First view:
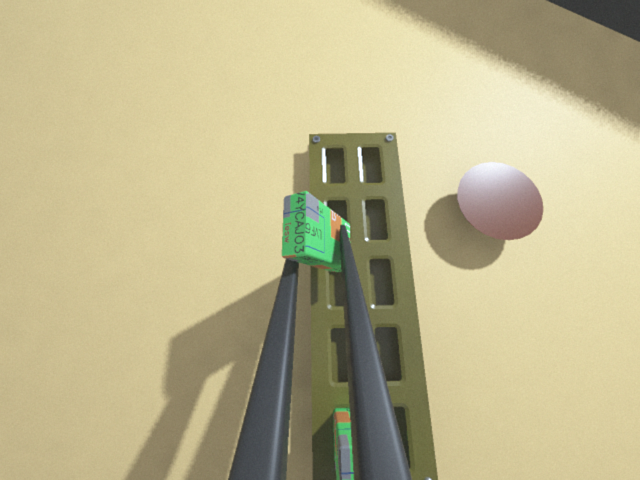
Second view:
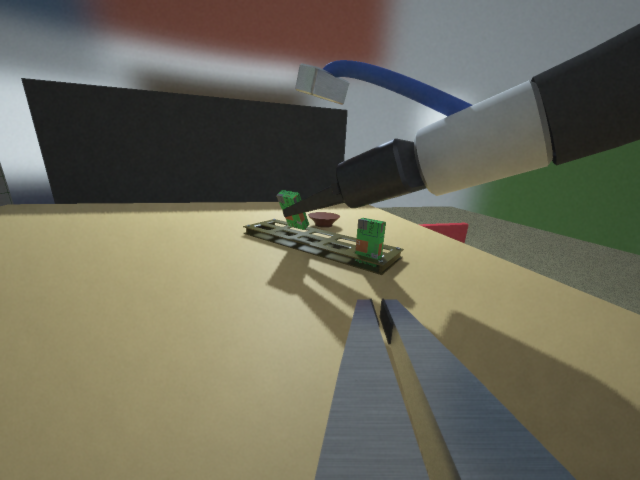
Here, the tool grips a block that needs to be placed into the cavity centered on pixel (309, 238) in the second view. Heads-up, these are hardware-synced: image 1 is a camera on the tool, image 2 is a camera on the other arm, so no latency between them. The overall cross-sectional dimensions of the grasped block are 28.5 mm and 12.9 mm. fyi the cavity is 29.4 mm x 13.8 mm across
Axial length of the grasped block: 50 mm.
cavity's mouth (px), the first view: (340, 282)
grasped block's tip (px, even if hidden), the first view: (340, 247)
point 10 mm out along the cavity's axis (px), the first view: (341, 280)
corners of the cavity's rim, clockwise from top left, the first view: (328, 259), (349, 258), (352, 306), (329, 306)
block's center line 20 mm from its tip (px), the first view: (325, 239)
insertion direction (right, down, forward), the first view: [0.00, 0.27, 0.96]
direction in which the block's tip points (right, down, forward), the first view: [0.47, 0.23, 0.85]
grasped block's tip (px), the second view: (298, 225)
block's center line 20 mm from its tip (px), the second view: (294, 213)
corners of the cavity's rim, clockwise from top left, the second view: (297, 237), (304, 235), (322, 240), (315, 242)
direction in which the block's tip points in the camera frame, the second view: [0.23, 0.73, 0.64]
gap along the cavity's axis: 0.0145 m
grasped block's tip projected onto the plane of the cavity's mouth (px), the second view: (298, 236)
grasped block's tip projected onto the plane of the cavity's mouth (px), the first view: (338, 253)

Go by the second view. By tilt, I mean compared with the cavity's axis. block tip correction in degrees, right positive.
-16.7

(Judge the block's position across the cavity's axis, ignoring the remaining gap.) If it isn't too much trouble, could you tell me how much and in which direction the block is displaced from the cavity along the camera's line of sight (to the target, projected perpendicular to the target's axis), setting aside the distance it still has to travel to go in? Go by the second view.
11.5 mm away from the camera

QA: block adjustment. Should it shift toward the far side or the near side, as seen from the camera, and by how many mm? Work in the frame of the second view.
Near side, 11.5 mm

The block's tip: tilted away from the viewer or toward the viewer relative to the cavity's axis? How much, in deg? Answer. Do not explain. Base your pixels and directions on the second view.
away, 22.6°

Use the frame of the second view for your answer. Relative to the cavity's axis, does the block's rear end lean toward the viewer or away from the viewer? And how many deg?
toward, 22.6°

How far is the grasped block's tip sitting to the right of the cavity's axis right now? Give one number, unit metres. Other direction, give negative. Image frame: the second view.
-0.0147

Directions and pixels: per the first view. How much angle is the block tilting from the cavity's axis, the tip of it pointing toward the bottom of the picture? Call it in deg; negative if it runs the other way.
-0.6
